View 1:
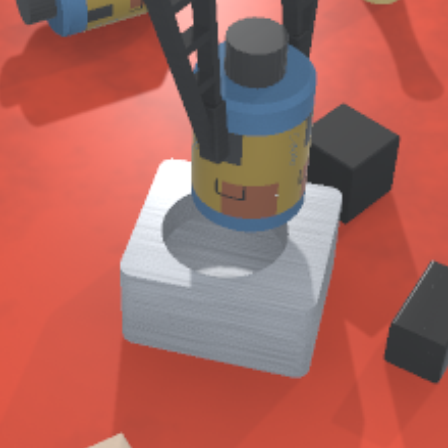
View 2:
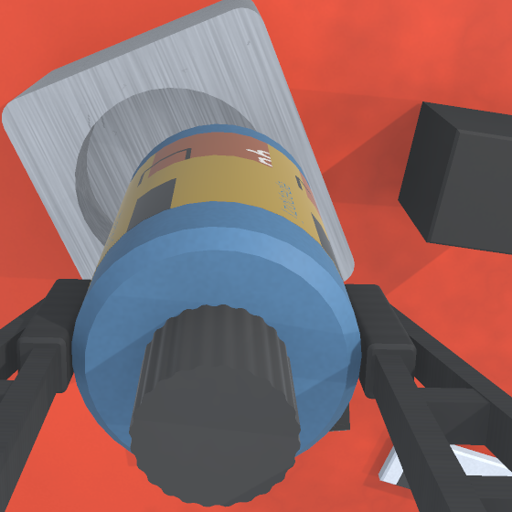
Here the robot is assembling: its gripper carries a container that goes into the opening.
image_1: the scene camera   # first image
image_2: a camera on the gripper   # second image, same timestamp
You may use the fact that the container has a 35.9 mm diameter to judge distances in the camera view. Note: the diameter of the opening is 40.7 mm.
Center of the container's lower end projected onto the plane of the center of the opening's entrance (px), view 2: [219, 194]
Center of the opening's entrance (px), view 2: [174, 185]
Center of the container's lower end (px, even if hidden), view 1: [247, 196]

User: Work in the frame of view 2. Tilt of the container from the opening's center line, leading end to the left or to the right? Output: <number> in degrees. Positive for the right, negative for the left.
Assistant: 0
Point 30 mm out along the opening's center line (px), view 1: [227, 160]
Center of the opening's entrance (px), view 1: [224, 230]
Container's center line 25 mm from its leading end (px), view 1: [251, 136]

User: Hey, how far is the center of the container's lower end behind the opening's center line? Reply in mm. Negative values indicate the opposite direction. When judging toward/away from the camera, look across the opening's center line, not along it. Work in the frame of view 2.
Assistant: +1

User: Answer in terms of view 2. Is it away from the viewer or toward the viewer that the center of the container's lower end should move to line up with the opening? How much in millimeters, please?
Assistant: 1 mm toward
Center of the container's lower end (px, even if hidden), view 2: [219, 211]
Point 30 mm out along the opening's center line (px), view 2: [161, 248]
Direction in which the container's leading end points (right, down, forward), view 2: [0.00, -0.31, 0.95]
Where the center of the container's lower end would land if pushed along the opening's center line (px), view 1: [246, 216]
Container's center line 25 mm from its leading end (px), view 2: [218, 271]
